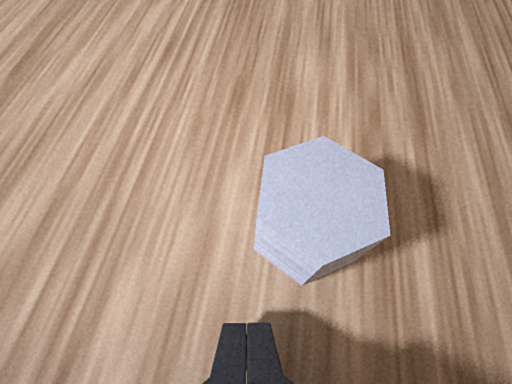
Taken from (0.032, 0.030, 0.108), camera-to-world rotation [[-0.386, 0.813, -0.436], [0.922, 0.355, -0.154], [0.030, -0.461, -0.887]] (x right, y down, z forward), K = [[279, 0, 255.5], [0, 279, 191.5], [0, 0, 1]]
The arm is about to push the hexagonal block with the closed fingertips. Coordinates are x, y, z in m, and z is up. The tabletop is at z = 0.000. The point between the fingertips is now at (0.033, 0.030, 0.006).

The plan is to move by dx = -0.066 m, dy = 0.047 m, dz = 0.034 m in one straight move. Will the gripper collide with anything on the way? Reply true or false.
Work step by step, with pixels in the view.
Path of the gripper's tip: (246, 340) to (487, 175)
Height above the table: 0.006 m to 0.040 m
After 0.028 m, a finger hits the hexagonal block at (314, 271).
Answer: true
